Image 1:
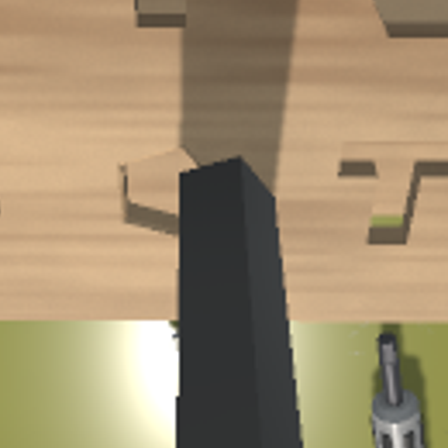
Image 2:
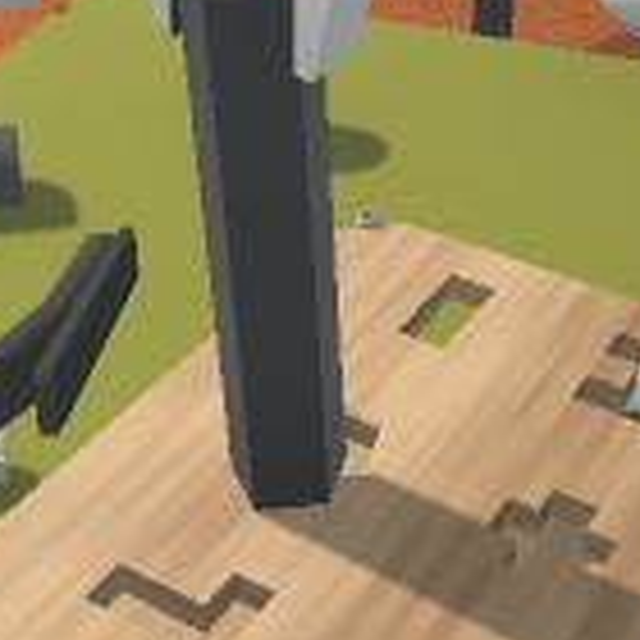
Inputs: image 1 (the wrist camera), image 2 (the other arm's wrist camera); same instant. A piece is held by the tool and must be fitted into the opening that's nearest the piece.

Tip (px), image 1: x=222, y=197
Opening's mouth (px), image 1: x=167, y=194
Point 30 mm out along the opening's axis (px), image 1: x=161, y=282
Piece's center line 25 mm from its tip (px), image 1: x=226, y=276
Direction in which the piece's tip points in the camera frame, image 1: [-0.01, -0.74, 0.67]
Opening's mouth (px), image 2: x=325, y=440
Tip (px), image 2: x=290, y=473
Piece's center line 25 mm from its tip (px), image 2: x=281, y=366
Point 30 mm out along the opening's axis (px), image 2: x=327, y=314
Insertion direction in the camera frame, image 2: [-0.04, 0.84, 0.54]
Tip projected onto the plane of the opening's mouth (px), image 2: x=290, y=477
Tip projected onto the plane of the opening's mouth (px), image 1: x=222, y=195
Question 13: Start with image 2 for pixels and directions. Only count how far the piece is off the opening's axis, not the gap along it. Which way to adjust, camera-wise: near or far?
Far.
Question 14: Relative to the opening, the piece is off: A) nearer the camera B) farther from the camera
A
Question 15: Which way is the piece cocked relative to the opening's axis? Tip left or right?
Right
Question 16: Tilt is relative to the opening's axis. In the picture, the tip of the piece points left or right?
right
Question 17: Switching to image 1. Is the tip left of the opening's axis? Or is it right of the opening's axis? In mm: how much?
12 mm right
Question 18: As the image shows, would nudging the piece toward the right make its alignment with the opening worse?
Yes
